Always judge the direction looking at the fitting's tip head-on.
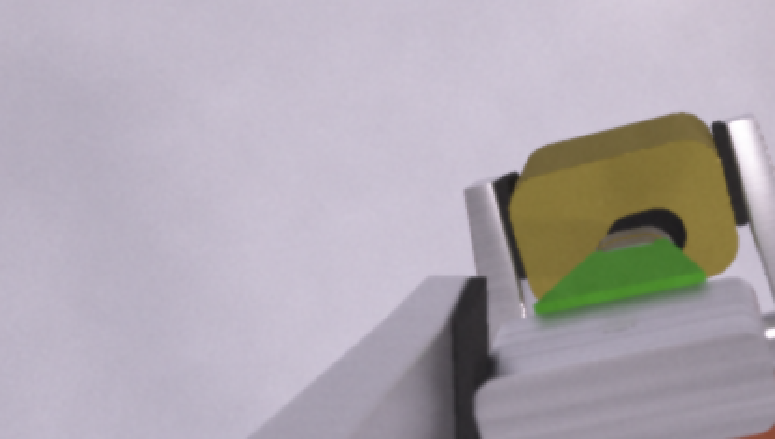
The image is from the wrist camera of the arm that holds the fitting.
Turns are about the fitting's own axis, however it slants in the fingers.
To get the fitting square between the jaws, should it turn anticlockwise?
Yes
